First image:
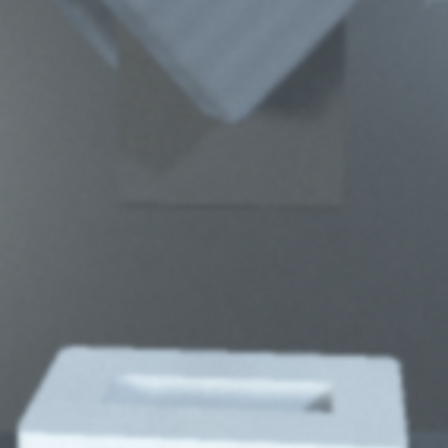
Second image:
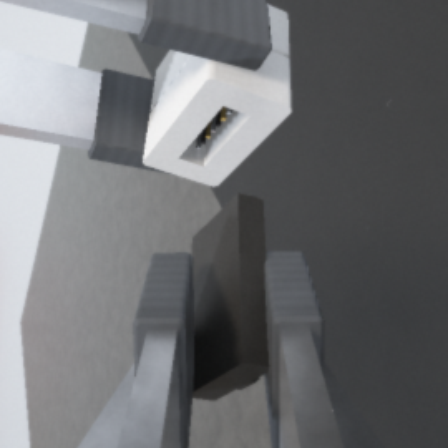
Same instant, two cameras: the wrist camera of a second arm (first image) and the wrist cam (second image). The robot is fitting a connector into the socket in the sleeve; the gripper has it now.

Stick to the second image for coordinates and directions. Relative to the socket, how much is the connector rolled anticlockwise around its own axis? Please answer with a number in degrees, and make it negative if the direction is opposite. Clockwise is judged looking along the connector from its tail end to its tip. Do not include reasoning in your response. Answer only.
1.2

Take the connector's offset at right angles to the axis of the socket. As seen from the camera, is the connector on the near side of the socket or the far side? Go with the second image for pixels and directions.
far

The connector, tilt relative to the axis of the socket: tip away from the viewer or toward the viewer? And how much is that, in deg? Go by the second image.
1.2° toward

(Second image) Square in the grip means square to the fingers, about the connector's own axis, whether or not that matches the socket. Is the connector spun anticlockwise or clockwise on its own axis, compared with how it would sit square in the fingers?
clockwise

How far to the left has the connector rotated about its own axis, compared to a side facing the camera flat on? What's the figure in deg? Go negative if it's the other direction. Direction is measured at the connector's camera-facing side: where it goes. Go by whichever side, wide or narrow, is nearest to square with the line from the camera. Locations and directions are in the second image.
-27.1

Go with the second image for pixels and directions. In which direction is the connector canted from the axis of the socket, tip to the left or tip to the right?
left

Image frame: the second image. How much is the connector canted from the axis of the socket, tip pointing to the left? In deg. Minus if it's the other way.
2.8

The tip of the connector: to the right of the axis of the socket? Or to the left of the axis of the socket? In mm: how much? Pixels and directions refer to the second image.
3 mm right

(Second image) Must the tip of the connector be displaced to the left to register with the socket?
yes
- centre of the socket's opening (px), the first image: (218, 393)
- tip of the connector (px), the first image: (232, 202)
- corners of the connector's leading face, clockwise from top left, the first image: (128, 194), (341, 197), (342, 210), (119, 207)
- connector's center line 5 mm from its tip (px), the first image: (232, 139)
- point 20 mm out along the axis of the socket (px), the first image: (217, 144)
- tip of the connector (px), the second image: (226, 218)
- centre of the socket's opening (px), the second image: (212, 138)
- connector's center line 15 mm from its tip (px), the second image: (227, 307)
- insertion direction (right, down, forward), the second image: [0.04, -0.76, 0.65]
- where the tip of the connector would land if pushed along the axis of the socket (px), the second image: (229, 146)
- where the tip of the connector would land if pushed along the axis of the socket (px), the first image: (232, 374)

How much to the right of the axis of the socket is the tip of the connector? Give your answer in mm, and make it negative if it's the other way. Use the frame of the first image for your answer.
1

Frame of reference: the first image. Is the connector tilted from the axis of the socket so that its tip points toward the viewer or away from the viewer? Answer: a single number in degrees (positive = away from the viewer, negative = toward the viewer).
-3.1

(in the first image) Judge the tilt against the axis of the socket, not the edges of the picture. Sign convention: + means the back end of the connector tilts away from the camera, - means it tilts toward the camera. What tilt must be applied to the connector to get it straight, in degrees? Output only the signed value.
-3.1
